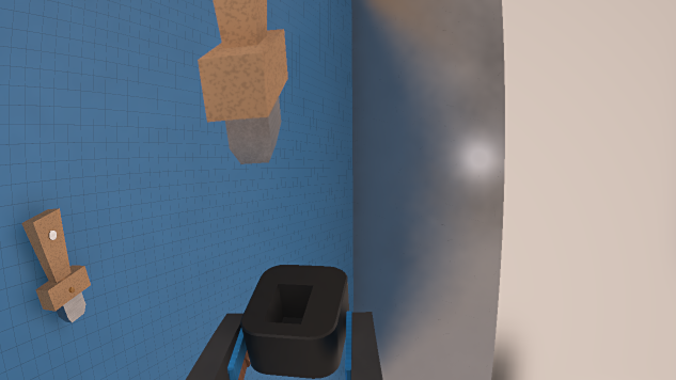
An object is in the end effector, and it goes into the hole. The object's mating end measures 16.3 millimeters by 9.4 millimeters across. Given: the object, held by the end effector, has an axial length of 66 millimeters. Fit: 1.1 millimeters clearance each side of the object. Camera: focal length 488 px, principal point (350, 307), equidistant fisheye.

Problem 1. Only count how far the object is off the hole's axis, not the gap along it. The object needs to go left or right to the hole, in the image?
Right
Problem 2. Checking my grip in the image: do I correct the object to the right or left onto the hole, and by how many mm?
Right, 2 mm
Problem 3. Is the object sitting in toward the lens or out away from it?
in
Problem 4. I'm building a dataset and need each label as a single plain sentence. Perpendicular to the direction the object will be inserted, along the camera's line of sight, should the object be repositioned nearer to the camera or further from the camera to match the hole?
It should be repositioned further from the camera.
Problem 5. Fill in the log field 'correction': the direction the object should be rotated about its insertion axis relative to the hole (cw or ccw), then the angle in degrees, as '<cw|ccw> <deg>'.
cw 7
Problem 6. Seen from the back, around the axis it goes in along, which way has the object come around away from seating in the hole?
Counterclockwise
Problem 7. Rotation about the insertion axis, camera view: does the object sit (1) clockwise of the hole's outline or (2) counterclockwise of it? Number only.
2
